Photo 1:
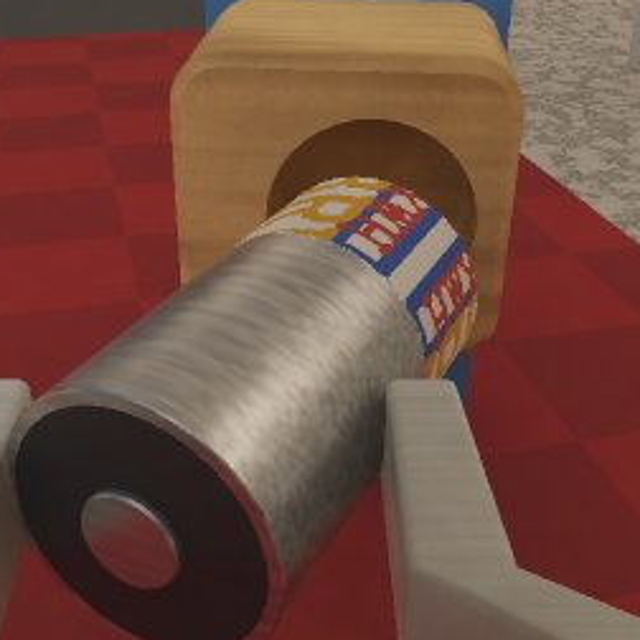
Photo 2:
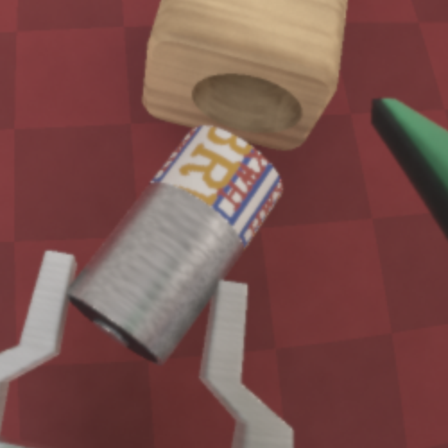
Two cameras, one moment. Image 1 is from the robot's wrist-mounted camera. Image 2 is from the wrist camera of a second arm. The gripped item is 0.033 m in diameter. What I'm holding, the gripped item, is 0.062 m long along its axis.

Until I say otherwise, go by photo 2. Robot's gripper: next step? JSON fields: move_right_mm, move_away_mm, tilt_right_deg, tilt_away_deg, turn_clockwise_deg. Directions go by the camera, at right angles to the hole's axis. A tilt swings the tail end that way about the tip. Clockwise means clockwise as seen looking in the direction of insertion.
{"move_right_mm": -0.3, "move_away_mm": -1.4, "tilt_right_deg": 21, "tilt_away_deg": 2, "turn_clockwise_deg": 0}
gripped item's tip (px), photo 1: (369, 282)
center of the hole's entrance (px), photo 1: (370, 221)
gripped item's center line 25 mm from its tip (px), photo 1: (295, 362)
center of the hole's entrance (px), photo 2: (246, 105)
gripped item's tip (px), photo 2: (235, 163)
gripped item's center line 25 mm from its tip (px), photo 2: (188, 228)
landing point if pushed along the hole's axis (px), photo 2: (247, 107)
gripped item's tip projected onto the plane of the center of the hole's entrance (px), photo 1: (372, 229)
